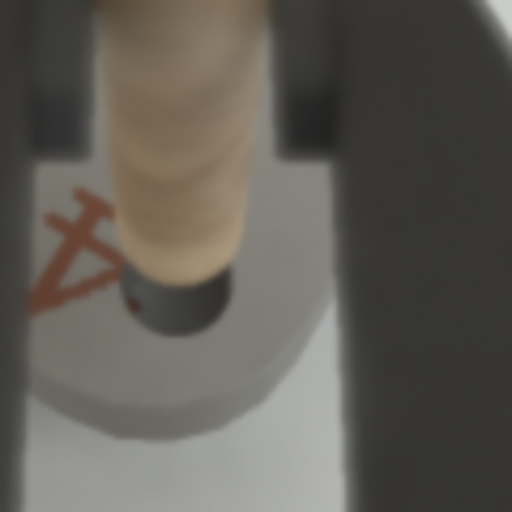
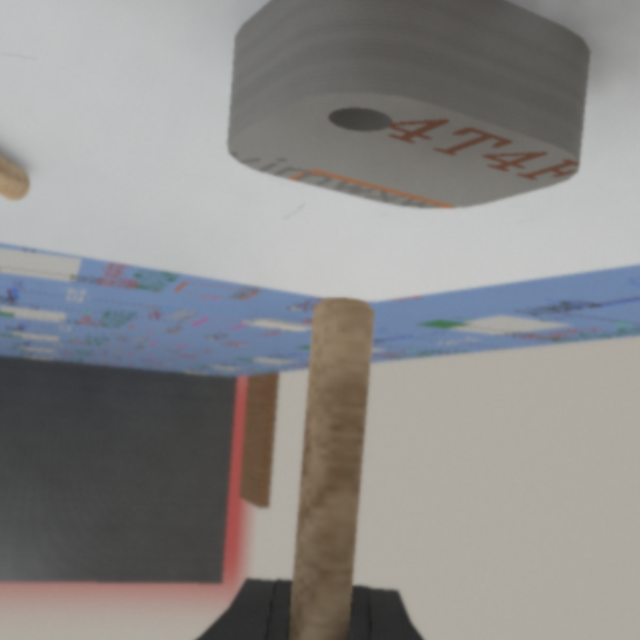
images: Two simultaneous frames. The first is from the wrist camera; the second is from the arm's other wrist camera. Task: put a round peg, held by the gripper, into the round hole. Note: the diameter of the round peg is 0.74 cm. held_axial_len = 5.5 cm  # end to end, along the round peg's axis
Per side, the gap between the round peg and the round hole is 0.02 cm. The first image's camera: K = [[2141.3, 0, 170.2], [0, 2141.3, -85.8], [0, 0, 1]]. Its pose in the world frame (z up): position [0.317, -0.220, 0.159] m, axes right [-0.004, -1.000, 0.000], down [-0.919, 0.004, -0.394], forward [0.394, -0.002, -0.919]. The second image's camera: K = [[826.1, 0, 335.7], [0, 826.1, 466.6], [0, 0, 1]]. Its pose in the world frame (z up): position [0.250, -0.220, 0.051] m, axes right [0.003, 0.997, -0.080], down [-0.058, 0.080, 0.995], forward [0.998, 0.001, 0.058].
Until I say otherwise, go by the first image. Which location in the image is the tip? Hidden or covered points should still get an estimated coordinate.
(179, 227)
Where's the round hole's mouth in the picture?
(176, 281)
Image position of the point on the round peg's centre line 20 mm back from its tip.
(180, 123)
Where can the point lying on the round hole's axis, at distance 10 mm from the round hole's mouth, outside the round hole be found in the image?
(177, 244)
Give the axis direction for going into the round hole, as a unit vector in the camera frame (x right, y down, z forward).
[0.00, 0.39, 0.92]
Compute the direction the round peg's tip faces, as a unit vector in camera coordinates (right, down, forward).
[0.00, 0.39, 0.92]
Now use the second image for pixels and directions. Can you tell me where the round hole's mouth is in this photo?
(360, 120)
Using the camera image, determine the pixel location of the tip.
(345, 300)
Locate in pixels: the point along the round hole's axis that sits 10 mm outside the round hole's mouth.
(353, 204)
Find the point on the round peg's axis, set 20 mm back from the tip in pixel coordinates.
(331, 467)
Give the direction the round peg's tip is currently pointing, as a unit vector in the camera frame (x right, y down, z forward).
[0.08, -1.00, -0.06]
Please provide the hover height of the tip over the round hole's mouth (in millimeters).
22 mm
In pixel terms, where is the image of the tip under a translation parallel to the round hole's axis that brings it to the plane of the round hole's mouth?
(360, 113)
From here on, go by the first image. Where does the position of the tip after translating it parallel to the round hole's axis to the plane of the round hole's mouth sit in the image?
(178, 310)
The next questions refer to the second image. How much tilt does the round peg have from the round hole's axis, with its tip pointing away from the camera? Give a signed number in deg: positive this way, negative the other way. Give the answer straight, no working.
0
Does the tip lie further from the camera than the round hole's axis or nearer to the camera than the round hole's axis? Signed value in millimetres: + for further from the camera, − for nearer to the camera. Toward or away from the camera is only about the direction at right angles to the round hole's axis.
-2
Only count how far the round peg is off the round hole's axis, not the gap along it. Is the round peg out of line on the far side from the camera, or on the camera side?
On the camera side, 2 mm.
